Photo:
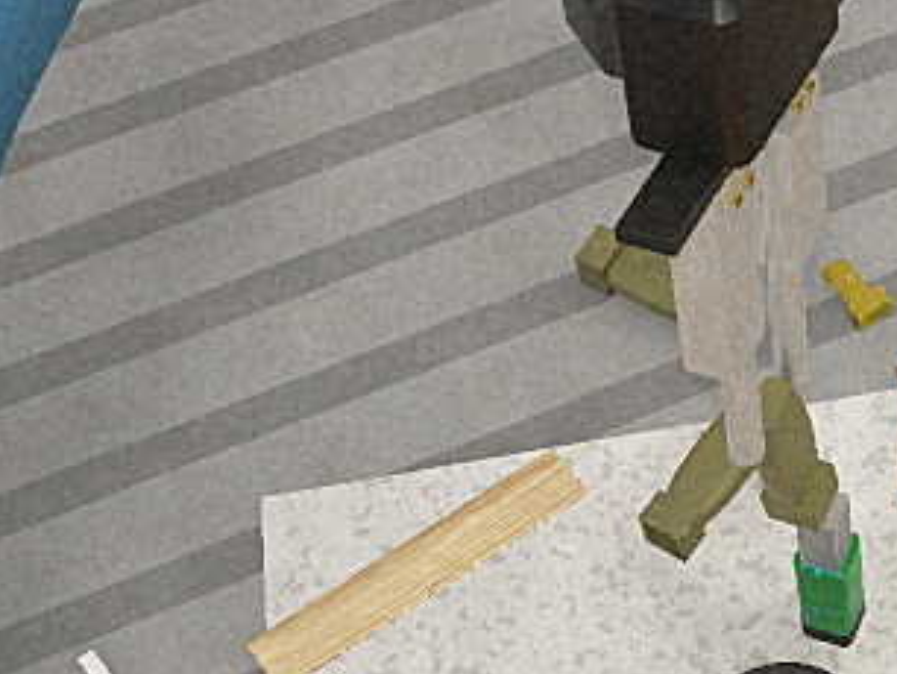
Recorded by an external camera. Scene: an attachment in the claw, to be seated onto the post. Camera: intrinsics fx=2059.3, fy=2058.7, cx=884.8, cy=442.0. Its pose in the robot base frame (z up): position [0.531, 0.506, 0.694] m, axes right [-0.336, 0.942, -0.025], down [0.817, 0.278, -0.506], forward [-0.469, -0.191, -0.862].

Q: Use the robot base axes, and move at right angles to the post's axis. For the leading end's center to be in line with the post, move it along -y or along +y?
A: +y

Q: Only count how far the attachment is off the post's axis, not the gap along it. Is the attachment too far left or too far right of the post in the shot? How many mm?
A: Left, 5.9 mm
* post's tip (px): (822, 507)

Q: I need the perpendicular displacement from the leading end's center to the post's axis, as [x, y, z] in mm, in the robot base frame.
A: [-2.8, 5.2, 0.0]
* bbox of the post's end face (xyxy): [793, 482, 850, 531]
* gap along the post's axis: 7.0 mm

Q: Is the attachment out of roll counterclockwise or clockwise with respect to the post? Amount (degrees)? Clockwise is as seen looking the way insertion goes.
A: clockwise, 2 deg

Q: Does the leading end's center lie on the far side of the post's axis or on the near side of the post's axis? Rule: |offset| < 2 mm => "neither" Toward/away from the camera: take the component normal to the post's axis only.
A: neither
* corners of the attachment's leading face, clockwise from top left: (787, 467), (841, 482), (819, 533), (765, 517)
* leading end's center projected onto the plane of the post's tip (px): (804, 509)
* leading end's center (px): (803, 499)

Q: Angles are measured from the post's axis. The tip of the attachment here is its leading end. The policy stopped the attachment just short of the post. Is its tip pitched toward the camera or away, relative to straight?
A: Its tip is pitched away from the camera.

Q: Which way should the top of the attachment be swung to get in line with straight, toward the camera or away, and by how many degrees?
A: Away from the camera, 2°

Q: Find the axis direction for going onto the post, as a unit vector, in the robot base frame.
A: [0.00, 0.00, -1.00]

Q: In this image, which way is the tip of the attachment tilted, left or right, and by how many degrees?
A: Right, 6 degrees

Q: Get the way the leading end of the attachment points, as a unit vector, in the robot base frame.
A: [-0.07, 0.08, -0.99]
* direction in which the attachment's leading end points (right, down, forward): [0.12, 0.47, 0.87]
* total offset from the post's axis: 5.9 mm
